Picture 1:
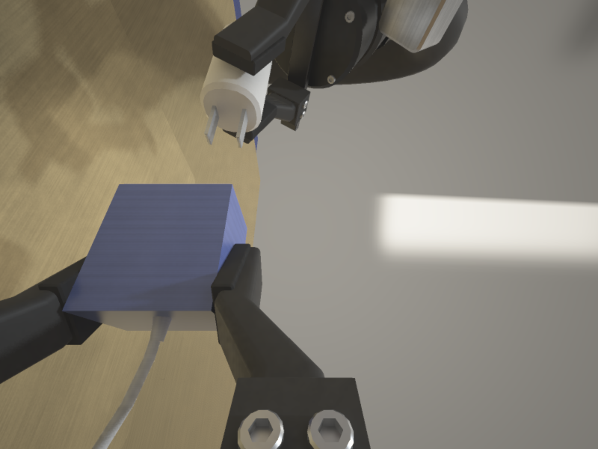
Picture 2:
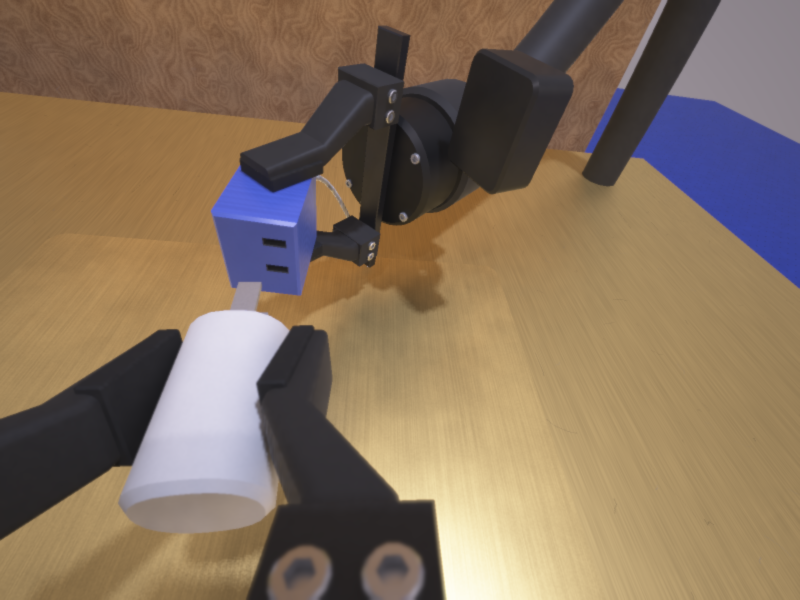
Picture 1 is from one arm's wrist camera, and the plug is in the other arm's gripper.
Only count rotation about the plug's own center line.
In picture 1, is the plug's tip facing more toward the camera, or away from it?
Toward
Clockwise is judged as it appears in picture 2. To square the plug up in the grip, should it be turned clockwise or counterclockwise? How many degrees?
6.9° counterclockwise
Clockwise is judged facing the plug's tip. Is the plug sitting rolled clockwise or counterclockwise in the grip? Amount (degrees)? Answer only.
6.9° counterclockwise
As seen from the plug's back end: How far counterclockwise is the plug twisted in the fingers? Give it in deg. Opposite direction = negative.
-6.9
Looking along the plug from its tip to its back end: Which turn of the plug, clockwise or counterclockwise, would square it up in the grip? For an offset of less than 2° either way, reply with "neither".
Clockwise
